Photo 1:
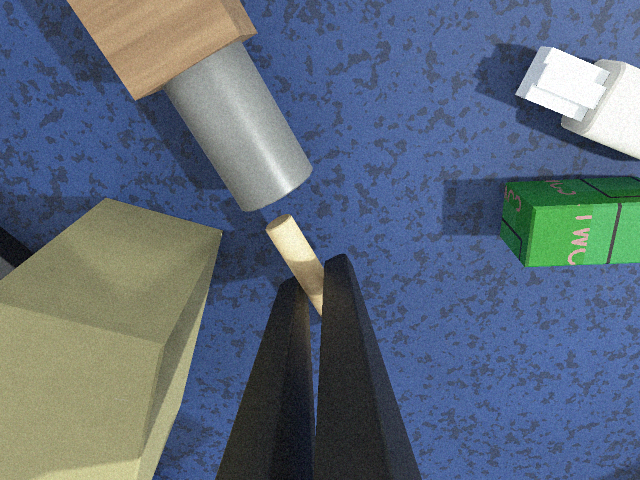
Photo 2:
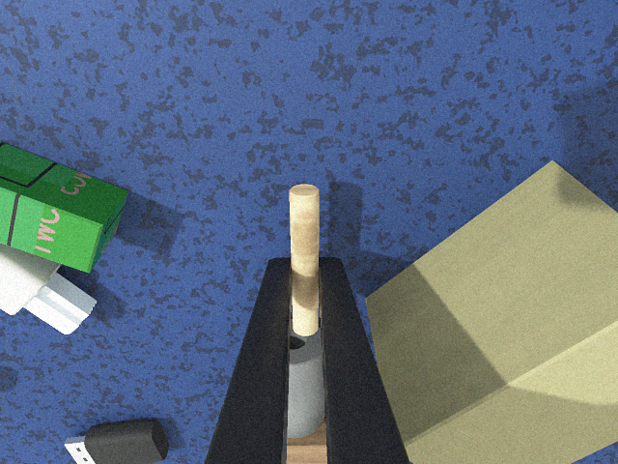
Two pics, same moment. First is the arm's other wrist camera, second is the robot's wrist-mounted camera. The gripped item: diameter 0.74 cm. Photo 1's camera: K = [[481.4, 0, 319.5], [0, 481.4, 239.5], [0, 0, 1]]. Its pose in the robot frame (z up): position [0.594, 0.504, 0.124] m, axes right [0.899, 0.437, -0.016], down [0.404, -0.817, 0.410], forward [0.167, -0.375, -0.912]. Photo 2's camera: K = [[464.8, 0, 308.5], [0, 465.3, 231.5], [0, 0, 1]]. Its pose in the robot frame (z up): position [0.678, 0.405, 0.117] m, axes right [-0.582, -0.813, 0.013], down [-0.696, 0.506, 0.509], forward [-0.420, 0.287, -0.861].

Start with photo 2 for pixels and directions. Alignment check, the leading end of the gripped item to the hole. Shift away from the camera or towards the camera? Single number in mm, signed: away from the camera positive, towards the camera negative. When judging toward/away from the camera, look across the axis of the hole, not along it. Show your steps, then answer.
Photo 2: tip at (305, 328), hole at (293, 340)
Photo 1: tip at (277, 221), hole at (277, 189)
Let g be the gap along the axis, d the offset away from photo 2's camera, and s the offset to the right in photo 2
s ≈ 3.7 mm
In photo 2 it looks 3.3 mm out along the axis: 0.72 g + 0.69 d - 0.01 s = 3.3
In photo 1 it looks 6.8 mm out along the axis: 0.97 g - 0.22 d - 0.06 s = 6.8
Solving: g = 6.7 mm, d = -2.2 mm
=> 2.2
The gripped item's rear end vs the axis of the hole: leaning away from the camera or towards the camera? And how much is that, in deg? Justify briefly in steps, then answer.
If it were straight, the gripped item would be seen about 48° from end-on
It's seen about 48° from end-on
Its rear end leans 48 - 48 = 0°
=> 0°
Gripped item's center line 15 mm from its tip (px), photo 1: (307, 269)
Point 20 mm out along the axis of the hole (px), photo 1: (317, 254)
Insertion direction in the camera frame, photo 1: [-0.48, -0.80, -0.35]
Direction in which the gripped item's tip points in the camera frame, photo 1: [-0.48, -0.80, -0.35]
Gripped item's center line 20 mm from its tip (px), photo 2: (305, 271)
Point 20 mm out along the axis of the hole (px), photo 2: (291, 287)
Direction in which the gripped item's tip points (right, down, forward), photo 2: [0.00, 0.86, 0.51]
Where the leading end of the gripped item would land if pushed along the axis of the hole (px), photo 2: (305, 345)
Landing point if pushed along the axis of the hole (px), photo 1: (263, 198)
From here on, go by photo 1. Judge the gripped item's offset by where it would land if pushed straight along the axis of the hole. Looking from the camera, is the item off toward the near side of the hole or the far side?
Near side
